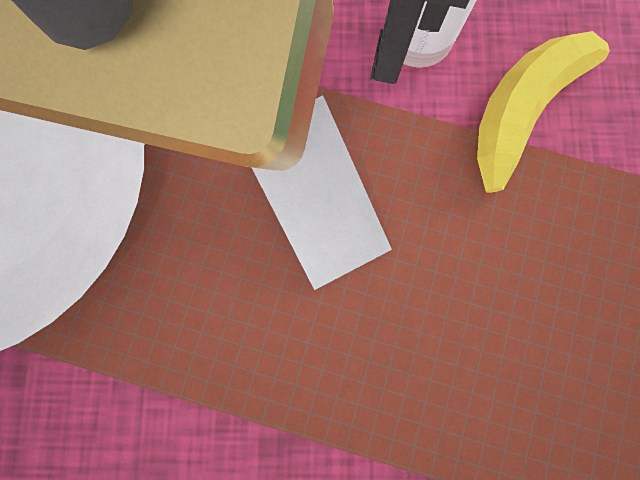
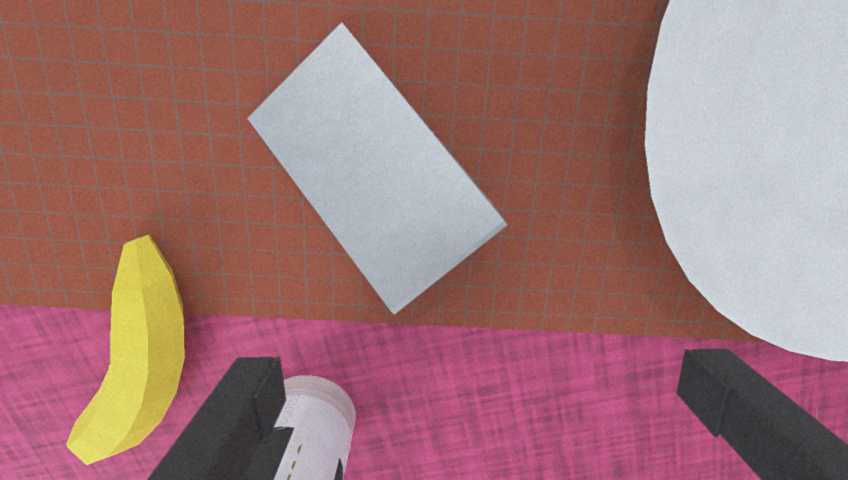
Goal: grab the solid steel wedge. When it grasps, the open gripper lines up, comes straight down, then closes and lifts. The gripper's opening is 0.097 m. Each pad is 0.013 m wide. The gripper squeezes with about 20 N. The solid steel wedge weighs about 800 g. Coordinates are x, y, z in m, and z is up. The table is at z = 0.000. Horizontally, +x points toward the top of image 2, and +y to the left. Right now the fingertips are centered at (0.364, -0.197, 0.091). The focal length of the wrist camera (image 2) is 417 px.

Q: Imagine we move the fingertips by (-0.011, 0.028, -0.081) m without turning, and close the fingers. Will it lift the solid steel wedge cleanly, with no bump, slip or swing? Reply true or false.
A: false

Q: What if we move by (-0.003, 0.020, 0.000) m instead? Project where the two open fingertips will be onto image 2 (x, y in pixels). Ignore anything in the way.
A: (205, 389) and (597, 382)

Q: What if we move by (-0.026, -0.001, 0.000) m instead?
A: (297, 462) and (664, 456)
